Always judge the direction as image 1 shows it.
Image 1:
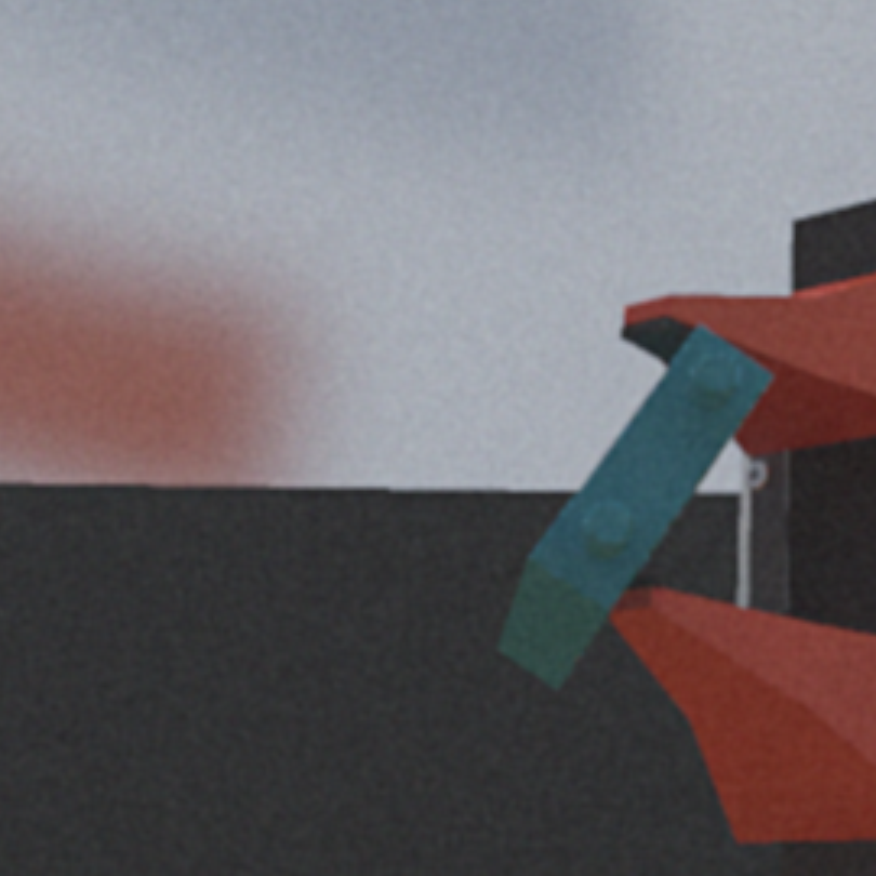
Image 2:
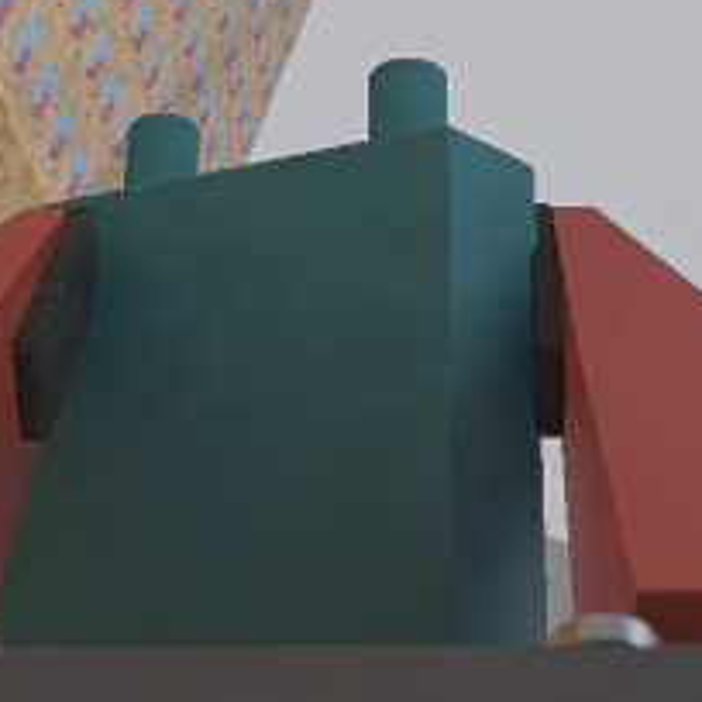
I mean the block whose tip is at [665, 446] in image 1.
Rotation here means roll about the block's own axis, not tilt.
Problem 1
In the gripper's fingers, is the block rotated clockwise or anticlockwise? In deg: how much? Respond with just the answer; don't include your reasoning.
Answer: 31.7° clockwise

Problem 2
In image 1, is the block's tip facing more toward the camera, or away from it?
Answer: Toward
